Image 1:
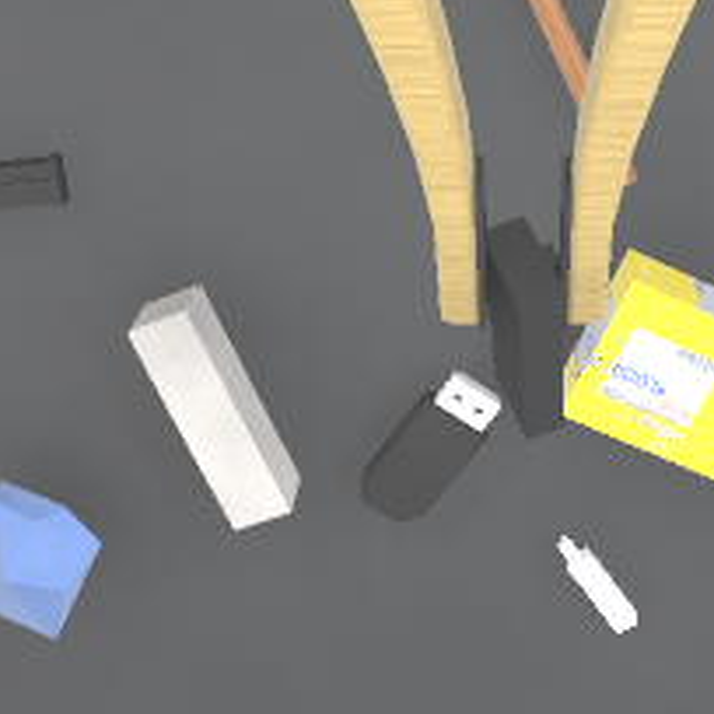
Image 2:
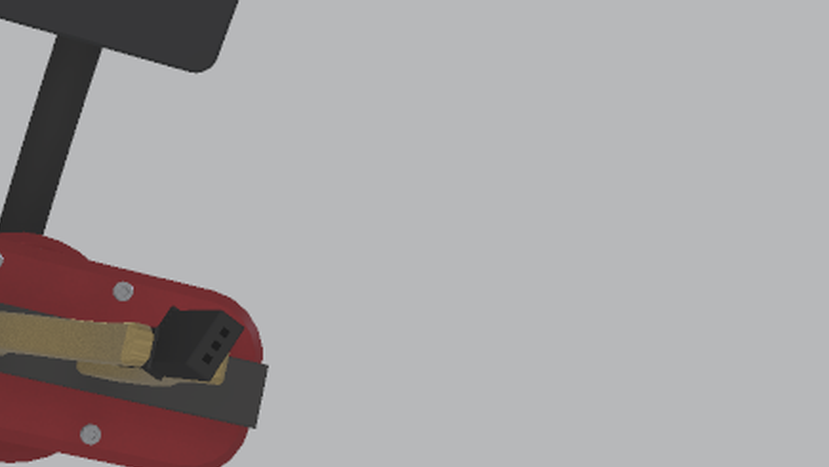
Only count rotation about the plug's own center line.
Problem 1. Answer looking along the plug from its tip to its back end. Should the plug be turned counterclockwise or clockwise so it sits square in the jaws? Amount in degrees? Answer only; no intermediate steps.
22.4° counterclockwise
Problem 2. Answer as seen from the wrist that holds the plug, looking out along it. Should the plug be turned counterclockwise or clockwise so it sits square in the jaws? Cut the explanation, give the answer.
Clockwise
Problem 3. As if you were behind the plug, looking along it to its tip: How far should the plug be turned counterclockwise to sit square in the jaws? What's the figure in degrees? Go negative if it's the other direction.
-22.4
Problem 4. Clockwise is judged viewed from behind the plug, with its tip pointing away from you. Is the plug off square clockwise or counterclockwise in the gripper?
Counterclockwise
